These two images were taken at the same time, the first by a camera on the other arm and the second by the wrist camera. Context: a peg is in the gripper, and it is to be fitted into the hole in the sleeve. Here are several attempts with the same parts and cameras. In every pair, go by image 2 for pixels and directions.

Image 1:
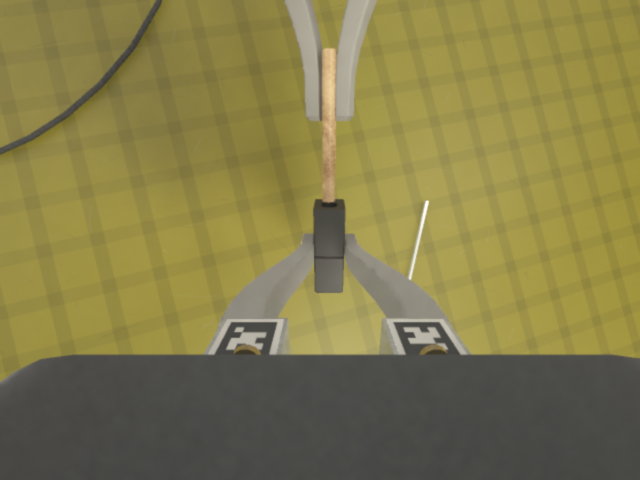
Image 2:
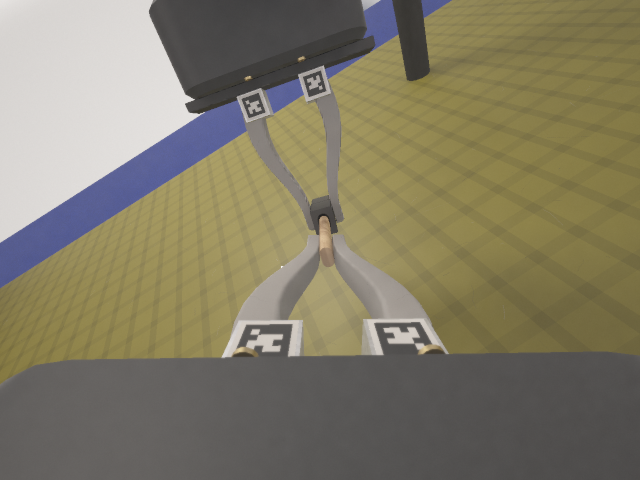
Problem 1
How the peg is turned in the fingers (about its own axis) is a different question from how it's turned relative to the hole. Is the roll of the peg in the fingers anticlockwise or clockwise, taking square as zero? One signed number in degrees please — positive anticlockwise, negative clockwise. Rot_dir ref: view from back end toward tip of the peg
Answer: +16

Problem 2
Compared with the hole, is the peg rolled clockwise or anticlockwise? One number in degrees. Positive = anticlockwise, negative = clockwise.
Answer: 0

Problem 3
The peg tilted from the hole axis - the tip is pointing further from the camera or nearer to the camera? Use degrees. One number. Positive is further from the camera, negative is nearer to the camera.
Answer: 0

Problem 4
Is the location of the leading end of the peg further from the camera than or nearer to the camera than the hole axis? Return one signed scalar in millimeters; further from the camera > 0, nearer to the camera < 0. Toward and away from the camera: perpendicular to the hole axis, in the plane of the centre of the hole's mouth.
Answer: 0

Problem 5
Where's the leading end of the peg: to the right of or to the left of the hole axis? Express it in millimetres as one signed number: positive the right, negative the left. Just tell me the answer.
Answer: 0
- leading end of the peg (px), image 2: [324, 222]

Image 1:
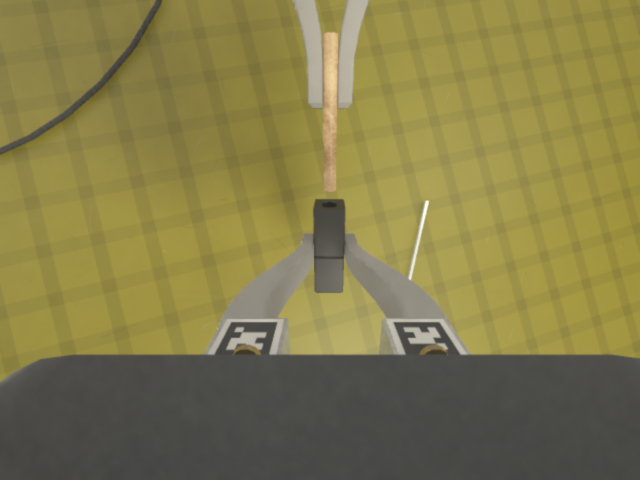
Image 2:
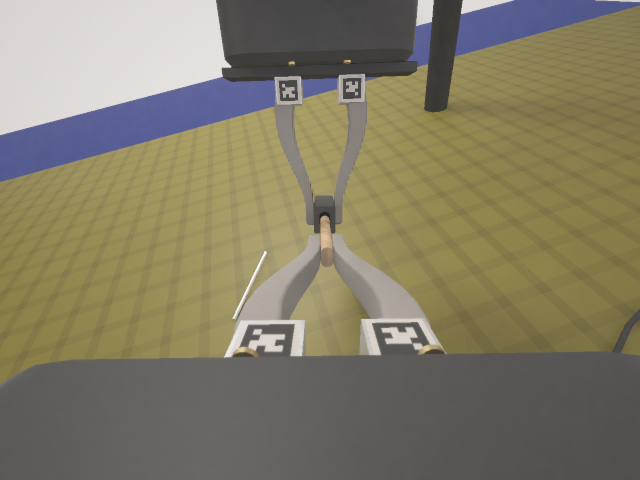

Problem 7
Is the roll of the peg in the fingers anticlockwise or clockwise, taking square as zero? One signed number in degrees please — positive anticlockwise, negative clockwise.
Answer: 0

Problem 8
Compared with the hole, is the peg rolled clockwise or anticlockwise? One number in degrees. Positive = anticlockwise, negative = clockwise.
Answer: 0

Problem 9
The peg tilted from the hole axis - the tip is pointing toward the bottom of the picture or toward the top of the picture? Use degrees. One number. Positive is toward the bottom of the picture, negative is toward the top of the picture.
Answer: 0

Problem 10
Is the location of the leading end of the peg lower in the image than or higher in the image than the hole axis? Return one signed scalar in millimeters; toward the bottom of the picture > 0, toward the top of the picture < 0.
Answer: 0

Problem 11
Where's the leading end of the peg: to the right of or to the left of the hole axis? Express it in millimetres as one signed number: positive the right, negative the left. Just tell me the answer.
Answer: 0
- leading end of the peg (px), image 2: [324, 222]

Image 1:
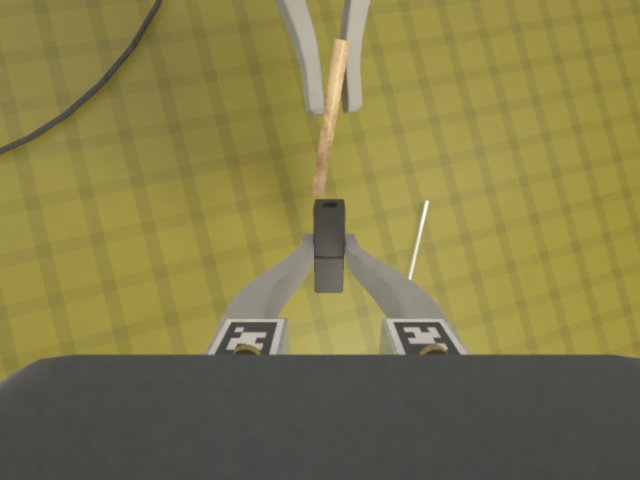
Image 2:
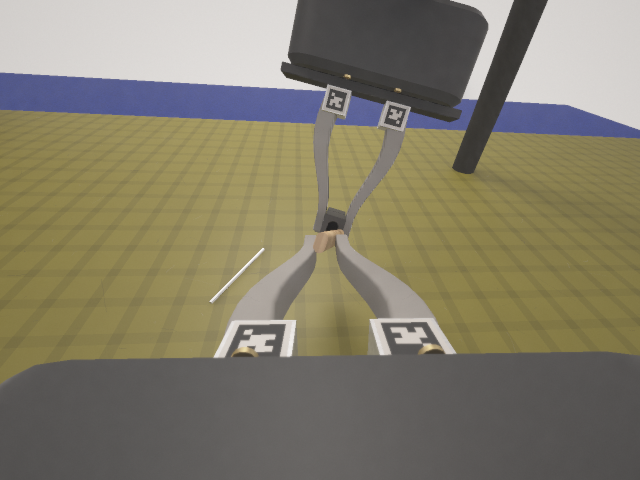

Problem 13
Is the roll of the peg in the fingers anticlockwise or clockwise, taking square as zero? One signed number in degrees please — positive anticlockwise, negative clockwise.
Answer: -20

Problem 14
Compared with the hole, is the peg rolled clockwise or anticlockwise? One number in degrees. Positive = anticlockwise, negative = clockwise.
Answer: -1

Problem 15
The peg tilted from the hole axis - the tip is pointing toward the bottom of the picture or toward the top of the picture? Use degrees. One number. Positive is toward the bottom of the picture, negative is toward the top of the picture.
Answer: +9

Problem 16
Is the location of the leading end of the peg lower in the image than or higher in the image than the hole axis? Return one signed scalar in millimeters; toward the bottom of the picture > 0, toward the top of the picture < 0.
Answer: +4

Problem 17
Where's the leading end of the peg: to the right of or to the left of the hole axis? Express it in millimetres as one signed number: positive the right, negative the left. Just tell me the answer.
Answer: +5
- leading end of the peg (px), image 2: [338, 236]

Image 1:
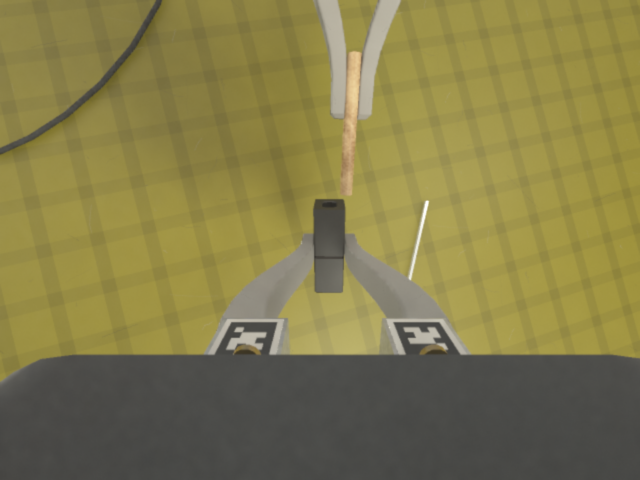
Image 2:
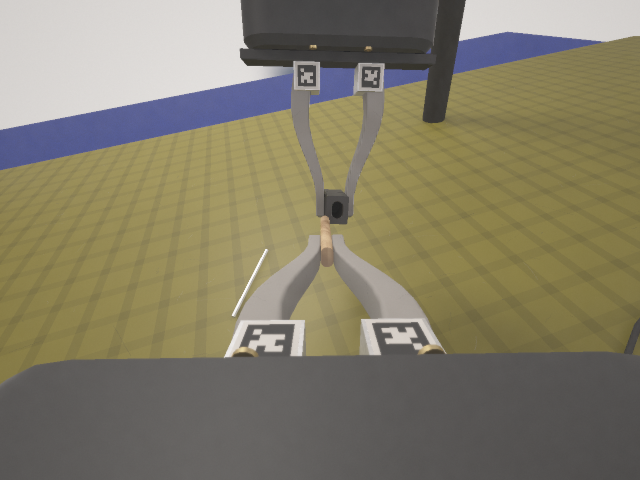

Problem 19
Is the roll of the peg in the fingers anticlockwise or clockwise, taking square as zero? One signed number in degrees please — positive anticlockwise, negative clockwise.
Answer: 0

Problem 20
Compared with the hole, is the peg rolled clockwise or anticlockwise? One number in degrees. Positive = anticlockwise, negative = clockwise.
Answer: +2

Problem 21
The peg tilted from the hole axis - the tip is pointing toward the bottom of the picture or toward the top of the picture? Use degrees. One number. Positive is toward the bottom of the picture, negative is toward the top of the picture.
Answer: -3

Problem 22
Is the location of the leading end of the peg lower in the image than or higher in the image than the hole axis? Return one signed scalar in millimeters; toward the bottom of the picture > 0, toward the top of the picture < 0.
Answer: +8

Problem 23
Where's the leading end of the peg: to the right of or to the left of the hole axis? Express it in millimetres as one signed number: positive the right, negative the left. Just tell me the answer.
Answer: -9
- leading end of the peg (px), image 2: [324, 222]
